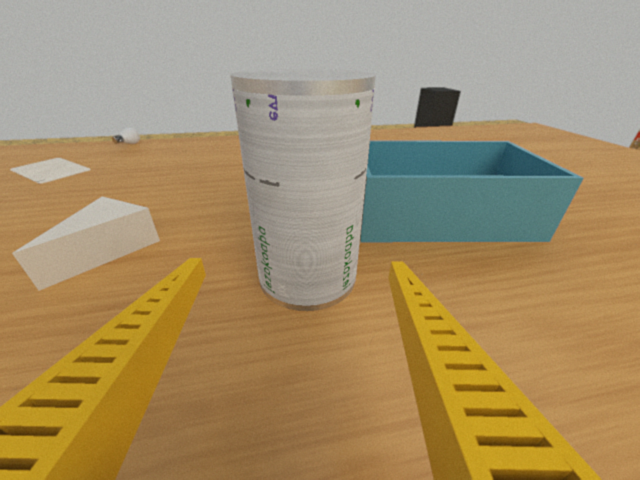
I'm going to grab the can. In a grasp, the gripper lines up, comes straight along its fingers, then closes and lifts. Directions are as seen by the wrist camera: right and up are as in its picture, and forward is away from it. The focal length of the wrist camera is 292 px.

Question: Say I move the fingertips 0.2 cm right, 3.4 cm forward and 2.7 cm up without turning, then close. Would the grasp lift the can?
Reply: No.
